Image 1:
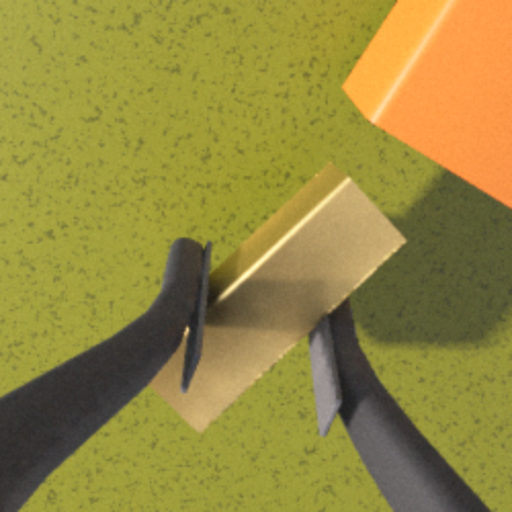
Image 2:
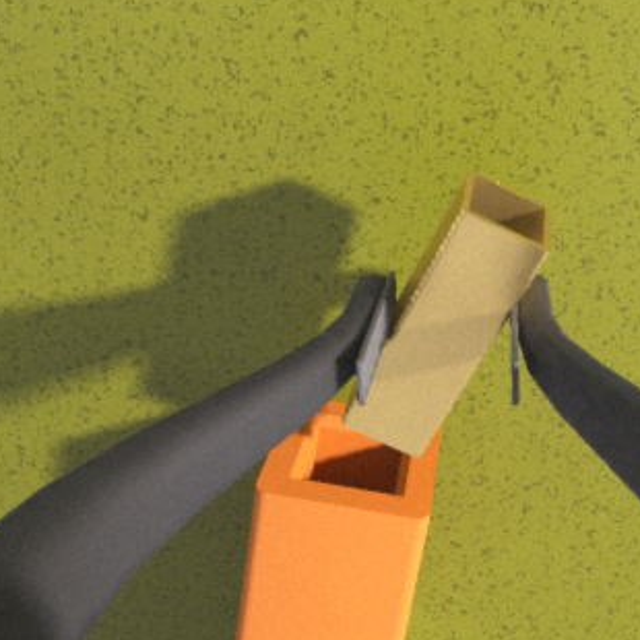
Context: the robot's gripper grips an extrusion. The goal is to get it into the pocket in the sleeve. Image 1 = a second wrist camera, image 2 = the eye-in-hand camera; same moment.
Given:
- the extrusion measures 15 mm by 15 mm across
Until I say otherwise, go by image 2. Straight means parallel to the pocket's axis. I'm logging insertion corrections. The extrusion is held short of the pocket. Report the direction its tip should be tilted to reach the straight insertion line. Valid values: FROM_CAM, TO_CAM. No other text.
TO_CAM

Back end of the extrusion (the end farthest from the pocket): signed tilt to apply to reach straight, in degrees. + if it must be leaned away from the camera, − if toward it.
8°

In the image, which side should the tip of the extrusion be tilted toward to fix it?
Right

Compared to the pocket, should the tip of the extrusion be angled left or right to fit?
Right.

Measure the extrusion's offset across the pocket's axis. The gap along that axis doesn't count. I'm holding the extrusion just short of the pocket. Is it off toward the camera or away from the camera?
It's off toward the camera.

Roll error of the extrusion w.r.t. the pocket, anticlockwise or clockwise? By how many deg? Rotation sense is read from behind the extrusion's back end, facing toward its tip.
0°

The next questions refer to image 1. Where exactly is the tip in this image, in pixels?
(367, 200)

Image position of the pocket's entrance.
(424, 145)

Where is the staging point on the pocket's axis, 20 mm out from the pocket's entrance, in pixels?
(361, 239)

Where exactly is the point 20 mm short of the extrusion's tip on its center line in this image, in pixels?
(280, 280)

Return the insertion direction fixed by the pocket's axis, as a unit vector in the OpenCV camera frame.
[0.53, -0.83, -0.15]

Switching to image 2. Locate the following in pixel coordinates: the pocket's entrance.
(356, 452)

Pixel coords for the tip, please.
(388, 412)

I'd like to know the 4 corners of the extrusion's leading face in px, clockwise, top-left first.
(357, 369), (432, 402), (421, 459), (340, 424)

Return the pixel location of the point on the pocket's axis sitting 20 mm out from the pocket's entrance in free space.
(372, 358)

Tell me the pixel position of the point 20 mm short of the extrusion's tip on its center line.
(437, 329)

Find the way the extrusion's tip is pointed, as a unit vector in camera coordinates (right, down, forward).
[-0.46, 0.79, 0.40]

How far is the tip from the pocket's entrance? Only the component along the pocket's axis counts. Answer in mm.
13 mm

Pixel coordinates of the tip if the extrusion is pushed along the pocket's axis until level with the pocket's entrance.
(377, 472)

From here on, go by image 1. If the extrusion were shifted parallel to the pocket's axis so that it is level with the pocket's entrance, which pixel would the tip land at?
(408, 138)
